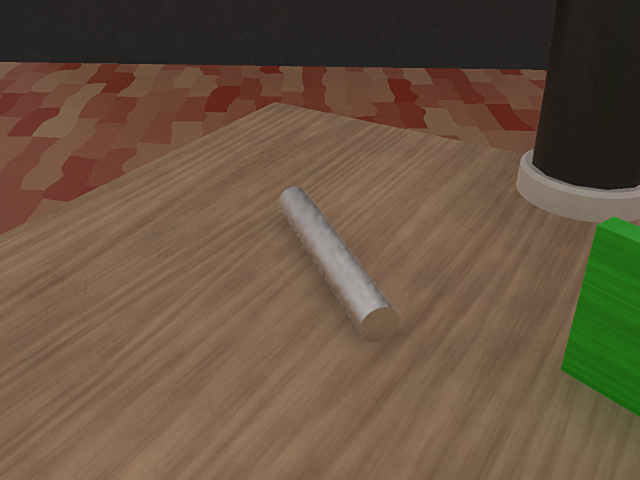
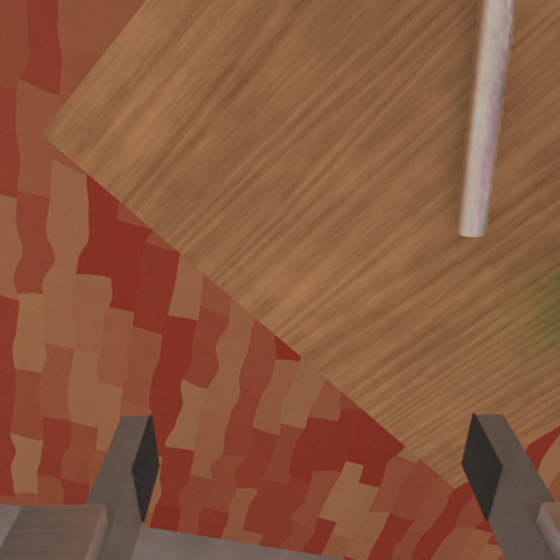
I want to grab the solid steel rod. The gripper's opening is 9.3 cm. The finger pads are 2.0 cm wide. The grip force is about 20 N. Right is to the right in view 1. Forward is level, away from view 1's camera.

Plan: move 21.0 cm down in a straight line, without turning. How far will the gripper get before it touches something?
About 20.4 cm
